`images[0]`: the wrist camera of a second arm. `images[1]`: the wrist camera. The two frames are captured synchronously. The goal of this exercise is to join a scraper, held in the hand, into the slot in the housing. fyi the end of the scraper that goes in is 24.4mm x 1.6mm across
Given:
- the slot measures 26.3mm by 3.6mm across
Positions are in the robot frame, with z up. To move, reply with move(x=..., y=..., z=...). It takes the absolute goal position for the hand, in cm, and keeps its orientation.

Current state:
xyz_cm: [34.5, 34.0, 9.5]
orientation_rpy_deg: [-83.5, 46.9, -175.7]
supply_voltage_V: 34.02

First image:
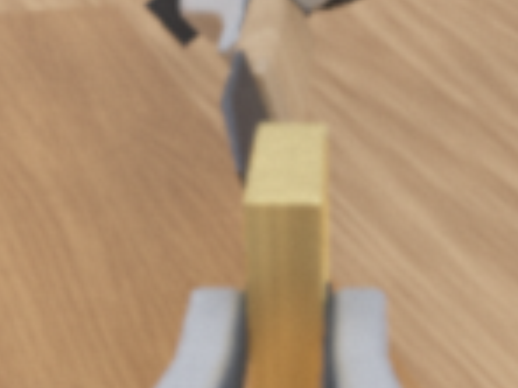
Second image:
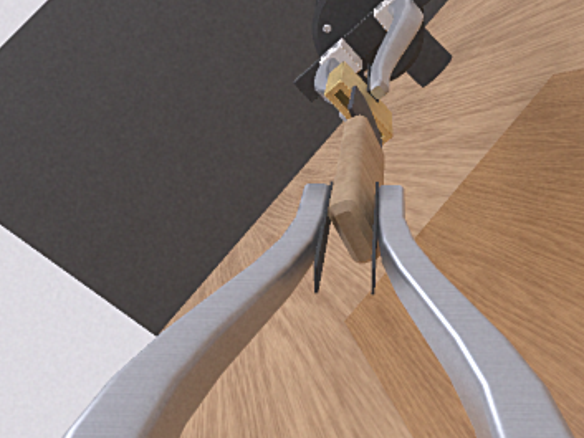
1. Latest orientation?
[-83.5, 46.9, -175.7]

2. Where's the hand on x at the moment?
34.5
